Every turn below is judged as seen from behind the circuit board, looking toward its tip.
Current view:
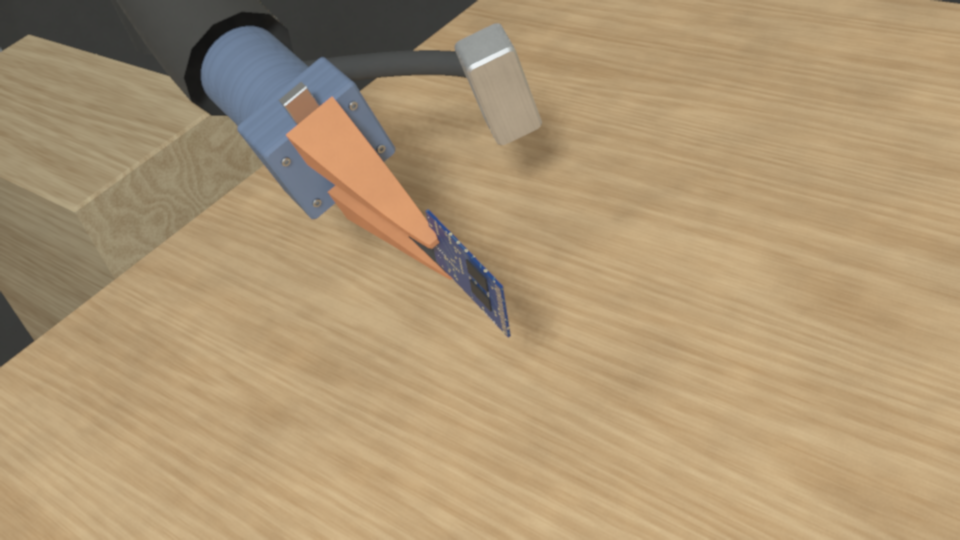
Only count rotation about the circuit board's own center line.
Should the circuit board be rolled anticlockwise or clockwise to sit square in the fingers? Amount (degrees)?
clockwise, 12 degrees
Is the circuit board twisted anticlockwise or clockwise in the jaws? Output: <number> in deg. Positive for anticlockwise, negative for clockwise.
12
